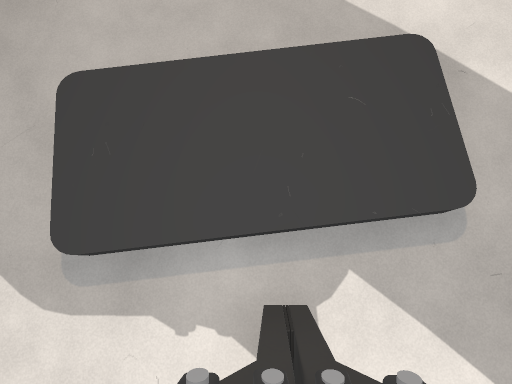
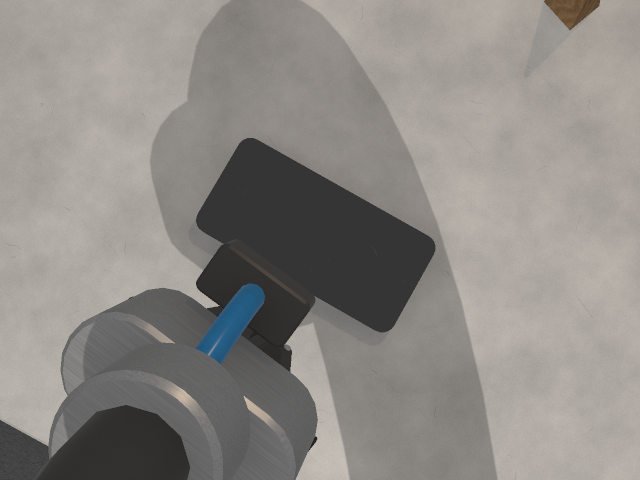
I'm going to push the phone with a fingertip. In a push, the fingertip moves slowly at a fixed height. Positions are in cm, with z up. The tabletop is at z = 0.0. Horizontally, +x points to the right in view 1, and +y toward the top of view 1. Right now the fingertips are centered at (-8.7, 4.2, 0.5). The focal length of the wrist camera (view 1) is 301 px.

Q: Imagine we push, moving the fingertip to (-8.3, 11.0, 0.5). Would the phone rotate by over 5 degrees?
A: Yes

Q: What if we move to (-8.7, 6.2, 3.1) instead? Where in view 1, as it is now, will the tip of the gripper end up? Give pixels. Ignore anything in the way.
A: (291, 278)
